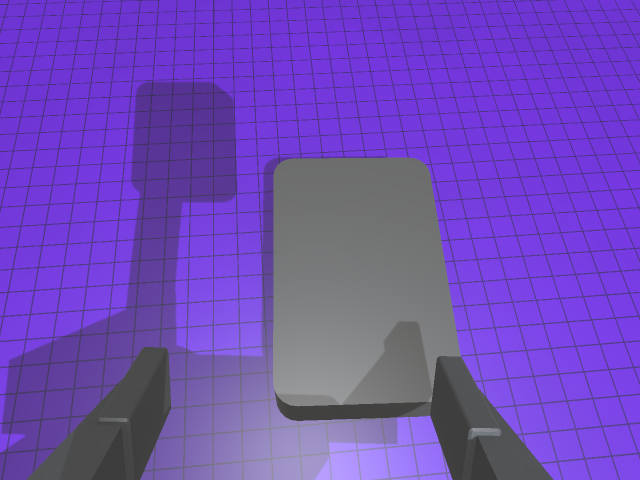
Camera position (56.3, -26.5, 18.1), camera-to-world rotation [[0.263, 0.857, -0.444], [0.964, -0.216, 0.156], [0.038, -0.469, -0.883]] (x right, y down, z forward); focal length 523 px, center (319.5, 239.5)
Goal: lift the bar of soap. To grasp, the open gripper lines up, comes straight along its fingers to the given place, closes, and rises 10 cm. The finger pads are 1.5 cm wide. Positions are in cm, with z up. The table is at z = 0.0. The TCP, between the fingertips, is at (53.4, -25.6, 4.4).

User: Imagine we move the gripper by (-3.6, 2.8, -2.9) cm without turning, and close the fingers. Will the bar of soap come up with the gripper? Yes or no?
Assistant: Yes

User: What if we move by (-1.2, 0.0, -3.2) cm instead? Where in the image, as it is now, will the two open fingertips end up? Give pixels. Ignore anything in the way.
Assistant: (186, 366) and (397, 372)

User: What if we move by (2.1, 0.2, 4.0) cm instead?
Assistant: (150, 437) and (540, 448)

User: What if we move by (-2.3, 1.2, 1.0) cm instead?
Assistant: (196, 273) and (453, 281)

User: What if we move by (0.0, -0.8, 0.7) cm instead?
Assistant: (131, 380) and (409, 388)

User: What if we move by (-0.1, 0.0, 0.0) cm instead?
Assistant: (169, 373) and (430, 381)
